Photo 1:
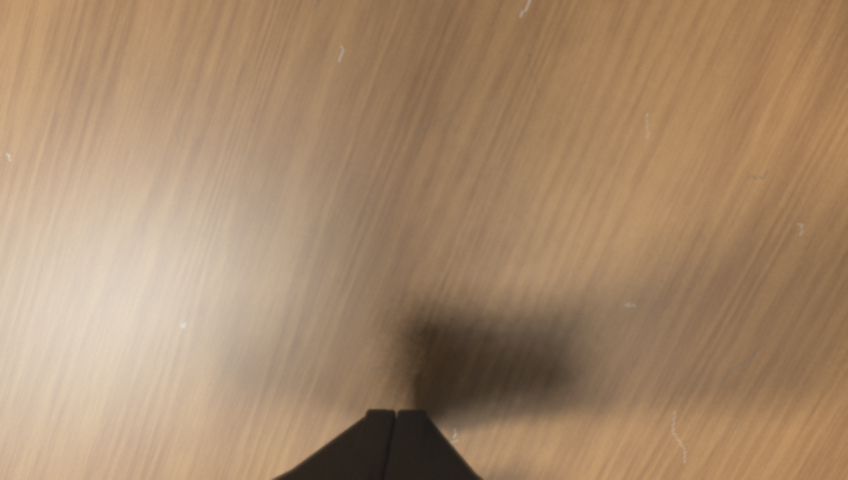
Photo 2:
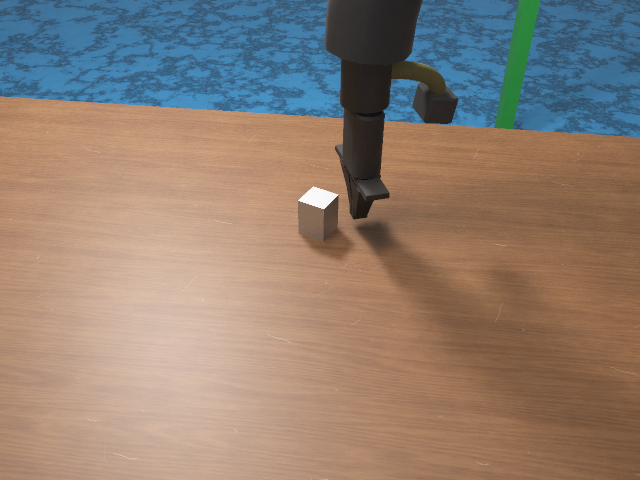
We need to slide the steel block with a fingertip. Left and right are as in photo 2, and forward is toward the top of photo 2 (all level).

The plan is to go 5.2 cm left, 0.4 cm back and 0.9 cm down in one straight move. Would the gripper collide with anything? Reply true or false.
true
